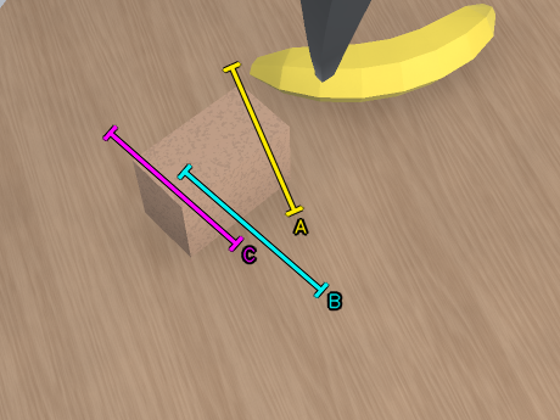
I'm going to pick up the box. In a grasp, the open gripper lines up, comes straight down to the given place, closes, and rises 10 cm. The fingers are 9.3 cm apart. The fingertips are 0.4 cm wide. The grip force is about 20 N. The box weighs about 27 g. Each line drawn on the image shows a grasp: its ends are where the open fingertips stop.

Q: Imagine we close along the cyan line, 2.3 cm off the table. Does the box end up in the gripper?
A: No.
